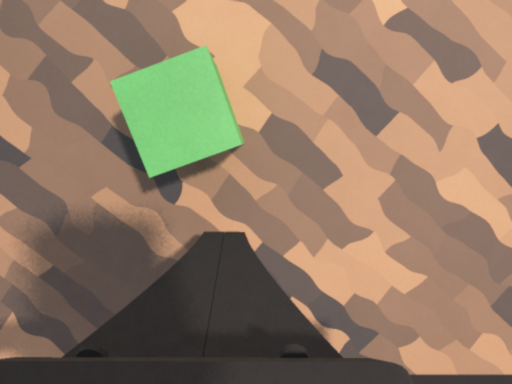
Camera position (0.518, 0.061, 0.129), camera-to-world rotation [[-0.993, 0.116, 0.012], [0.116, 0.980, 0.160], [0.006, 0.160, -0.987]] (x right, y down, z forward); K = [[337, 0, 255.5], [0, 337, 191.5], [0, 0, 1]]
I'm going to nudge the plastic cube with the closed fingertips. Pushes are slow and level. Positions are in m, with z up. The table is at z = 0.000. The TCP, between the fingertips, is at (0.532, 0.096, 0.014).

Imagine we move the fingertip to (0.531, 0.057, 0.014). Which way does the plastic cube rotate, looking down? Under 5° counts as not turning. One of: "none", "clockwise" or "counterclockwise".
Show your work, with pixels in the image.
The push goes from (224, 242) to (212, 128).
In the image, it goes mostly up.
The center of mass is at (186, 116).
The push's line passes right of the center of mass.
Pushing up, right of the center of mass, turns it counterclockwise.
Answer: counterclockwise
